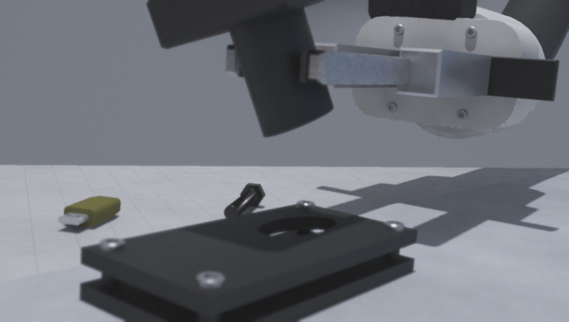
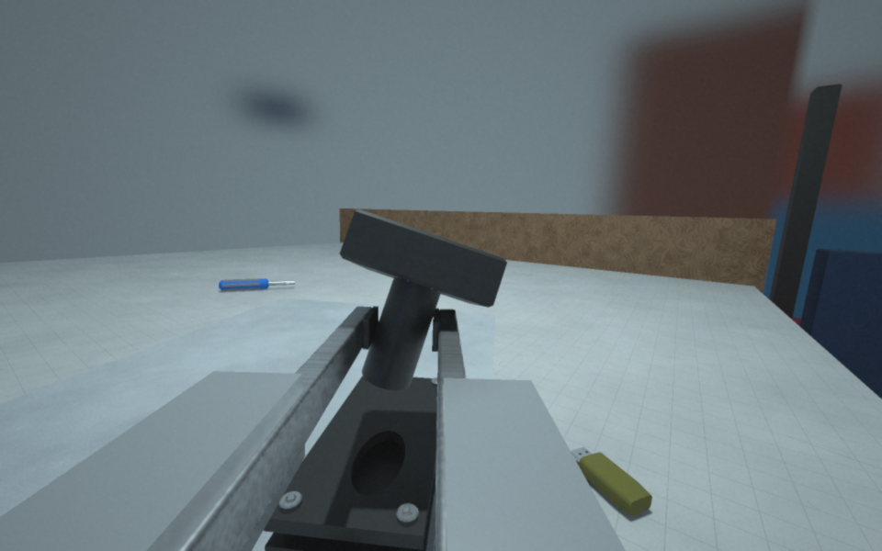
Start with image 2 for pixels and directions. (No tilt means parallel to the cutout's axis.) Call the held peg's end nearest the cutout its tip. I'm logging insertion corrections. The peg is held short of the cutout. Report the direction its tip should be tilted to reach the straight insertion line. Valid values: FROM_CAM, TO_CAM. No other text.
FROM_CAM
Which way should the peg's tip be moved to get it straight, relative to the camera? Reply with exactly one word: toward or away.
away
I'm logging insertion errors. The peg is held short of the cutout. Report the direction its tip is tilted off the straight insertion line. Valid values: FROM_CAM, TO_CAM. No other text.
TO_CAM
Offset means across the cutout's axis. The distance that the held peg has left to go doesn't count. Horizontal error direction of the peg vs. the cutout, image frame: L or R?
R
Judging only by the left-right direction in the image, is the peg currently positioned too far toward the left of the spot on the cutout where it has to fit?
No
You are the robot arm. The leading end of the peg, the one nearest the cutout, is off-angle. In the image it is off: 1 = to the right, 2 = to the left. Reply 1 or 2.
2
